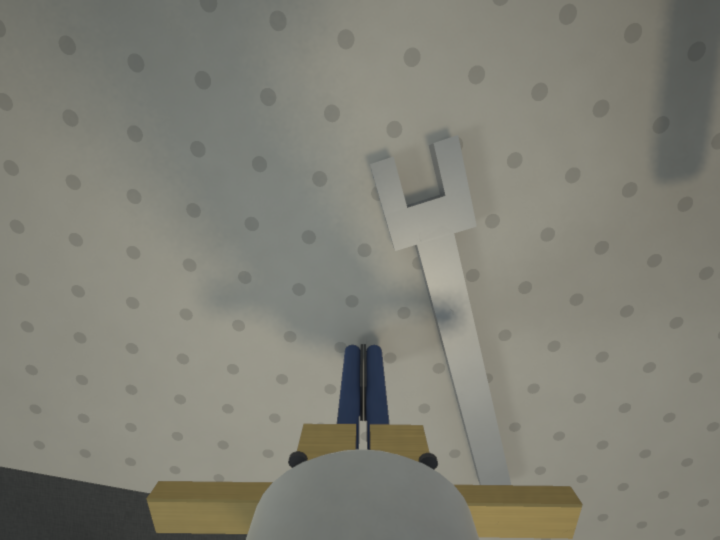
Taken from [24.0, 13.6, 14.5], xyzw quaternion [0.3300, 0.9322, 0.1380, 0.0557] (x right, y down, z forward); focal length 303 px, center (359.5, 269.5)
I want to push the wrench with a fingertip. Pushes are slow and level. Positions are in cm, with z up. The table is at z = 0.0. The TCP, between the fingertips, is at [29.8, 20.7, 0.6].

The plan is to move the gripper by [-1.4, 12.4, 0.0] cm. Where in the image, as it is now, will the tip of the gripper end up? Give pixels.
[509, 485]

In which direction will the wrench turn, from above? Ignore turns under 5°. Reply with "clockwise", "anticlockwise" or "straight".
anticlockwise

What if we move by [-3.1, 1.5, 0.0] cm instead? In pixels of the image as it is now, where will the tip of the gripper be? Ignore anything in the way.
[427, 347]
